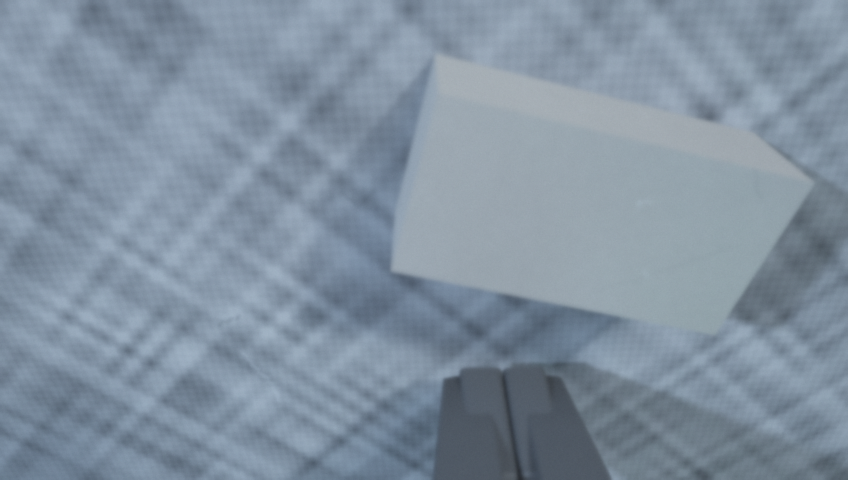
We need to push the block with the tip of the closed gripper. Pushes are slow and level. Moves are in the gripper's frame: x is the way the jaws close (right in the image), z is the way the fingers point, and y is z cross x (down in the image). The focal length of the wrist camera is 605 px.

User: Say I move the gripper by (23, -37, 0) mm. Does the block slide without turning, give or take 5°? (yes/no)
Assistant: no

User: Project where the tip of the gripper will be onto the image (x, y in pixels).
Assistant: (704, 173)
